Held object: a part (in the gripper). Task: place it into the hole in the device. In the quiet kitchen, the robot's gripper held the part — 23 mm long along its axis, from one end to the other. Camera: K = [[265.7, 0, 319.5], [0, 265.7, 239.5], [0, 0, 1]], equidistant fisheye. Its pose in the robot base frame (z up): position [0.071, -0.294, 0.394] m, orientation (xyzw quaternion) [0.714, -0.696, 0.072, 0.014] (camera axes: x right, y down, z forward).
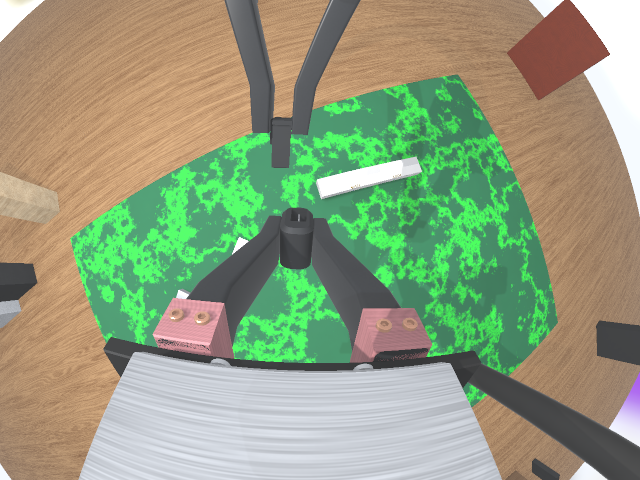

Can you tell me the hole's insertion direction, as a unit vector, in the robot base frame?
[-0.80, 0.00, -0.59]
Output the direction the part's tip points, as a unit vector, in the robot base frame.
[-0.80, 0.00, -0.59]
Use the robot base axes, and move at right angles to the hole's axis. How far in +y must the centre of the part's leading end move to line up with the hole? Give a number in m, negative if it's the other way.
-0.011
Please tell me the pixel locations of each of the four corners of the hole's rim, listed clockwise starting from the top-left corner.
[291, 208], [307, 209], [307, 221], [290, 220]
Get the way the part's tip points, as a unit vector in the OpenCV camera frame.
[-0.09, 0.85, 0.52]
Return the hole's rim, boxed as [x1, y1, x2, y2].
[290, 208, 307, 221]
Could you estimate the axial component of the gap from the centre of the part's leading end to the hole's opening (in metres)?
0.028
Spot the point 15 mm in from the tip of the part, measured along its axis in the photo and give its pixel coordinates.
[282, 134]
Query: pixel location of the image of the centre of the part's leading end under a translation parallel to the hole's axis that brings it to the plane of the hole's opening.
[279, 213]
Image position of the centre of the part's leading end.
[280, 163]
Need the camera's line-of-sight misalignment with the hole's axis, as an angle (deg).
63.7
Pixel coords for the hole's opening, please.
[299, 214]
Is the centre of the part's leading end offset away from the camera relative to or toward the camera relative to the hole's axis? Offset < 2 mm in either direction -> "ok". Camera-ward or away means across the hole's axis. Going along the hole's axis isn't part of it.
ok
